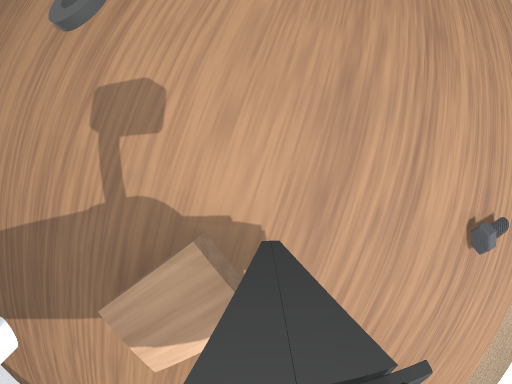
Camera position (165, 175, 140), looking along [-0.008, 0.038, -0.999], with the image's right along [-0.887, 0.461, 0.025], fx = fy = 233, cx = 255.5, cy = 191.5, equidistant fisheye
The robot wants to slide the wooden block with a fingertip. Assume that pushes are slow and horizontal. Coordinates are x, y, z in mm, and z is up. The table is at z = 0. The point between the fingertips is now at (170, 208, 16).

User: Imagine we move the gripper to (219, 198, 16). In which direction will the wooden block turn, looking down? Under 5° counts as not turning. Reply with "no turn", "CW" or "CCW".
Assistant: CCW

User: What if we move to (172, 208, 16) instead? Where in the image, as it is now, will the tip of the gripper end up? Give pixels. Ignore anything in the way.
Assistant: (266, 246)

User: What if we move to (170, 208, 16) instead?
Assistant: (269, 243)

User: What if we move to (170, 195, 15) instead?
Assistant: (259, 222)

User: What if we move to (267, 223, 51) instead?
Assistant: (124, 354)

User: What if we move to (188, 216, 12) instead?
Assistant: (247, 267)
